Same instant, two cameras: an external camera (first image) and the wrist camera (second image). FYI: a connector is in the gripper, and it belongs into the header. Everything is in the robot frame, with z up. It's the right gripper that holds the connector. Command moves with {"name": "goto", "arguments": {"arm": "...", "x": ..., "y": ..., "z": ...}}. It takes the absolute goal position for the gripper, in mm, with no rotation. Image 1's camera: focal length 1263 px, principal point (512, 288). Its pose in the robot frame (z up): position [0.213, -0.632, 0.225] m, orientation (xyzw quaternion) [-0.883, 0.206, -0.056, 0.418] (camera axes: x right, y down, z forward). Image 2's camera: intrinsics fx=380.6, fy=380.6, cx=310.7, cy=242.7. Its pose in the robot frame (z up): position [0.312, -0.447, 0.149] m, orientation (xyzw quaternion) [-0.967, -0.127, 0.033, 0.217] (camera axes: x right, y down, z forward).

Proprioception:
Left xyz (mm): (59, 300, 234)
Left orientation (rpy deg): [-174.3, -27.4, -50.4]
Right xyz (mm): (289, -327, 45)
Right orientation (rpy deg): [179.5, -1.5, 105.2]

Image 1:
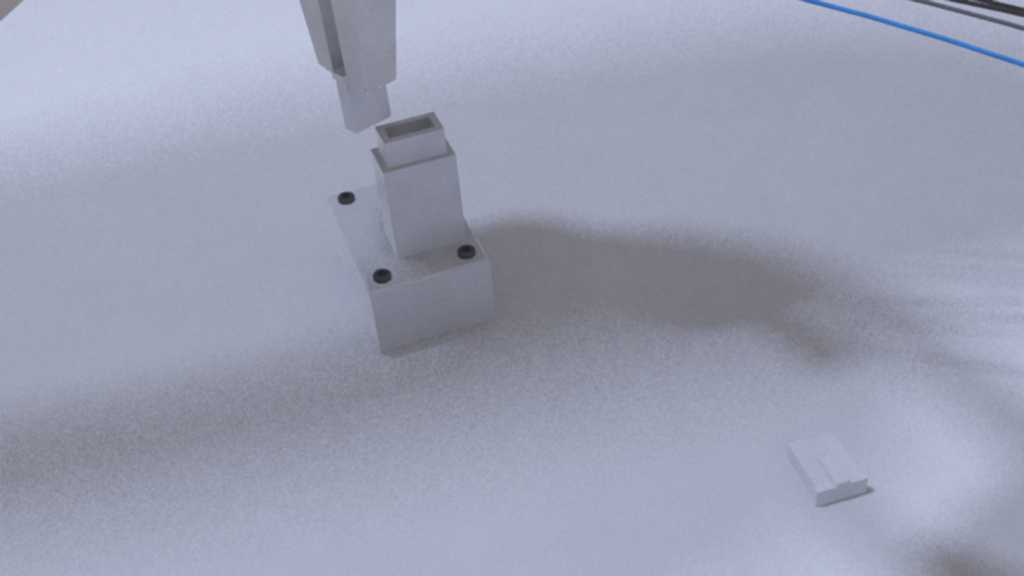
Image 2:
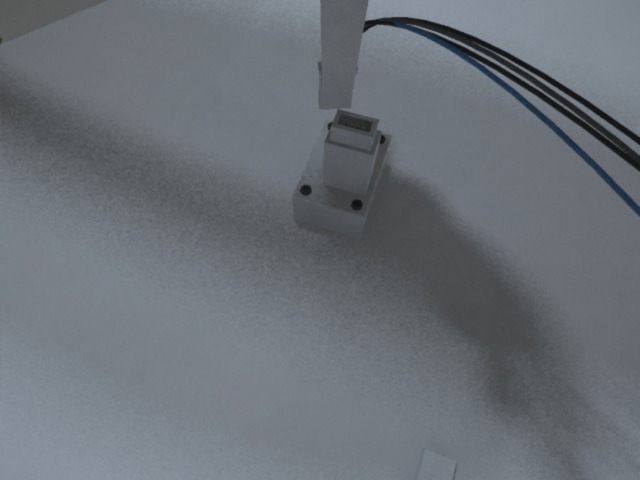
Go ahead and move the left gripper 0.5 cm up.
{"name": "goto", "arguments": {"arm": "left", "x": 59, "y": 300, "z": 239}}

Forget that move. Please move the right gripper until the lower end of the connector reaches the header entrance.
{"name": "goto", "arguments": {"arm": "right", "x": 299, "y": -332, "z": 43}}
